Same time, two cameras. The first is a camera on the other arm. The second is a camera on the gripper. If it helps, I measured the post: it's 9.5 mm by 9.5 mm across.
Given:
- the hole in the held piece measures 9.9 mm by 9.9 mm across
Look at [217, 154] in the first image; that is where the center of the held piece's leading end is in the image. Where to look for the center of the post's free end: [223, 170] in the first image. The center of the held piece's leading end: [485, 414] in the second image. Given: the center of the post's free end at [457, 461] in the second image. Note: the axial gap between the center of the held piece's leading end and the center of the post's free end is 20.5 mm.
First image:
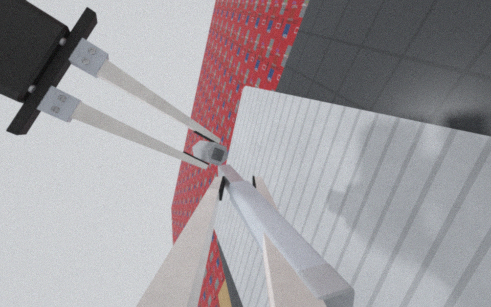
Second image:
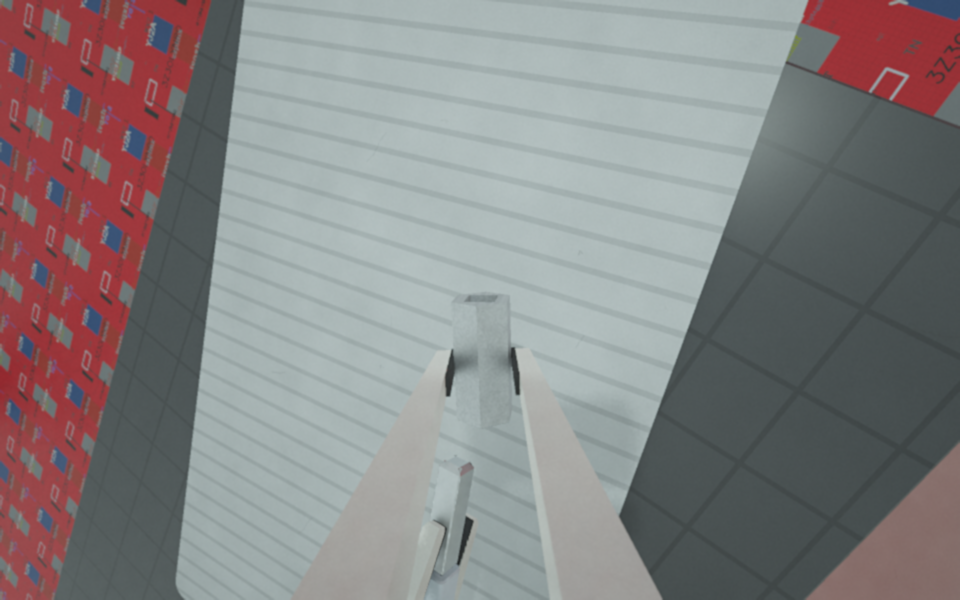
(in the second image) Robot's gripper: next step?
Tilt the held piece's tail end 11° to the right and 7° away from the viewer, pivoting on its leading end. Turn it 25° clockwise, as seen from its tail end. Move the held piece 6.4 mm to the left and 3.5 mm away from the viewer. Then slide it straight on.
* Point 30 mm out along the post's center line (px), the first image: [215, 160]
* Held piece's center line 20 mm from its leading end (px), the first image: [209, 152]
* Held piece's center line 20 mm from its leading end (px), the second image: [483, 359]
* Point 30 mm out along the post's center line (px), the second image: [472, 381]
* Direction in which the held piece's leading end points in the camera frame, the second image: [0.03, 0.97, 0.23]
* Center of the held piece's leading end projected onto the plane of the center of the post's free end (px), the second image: [474, 469]
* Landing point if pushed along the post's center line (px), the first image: [223, 160]
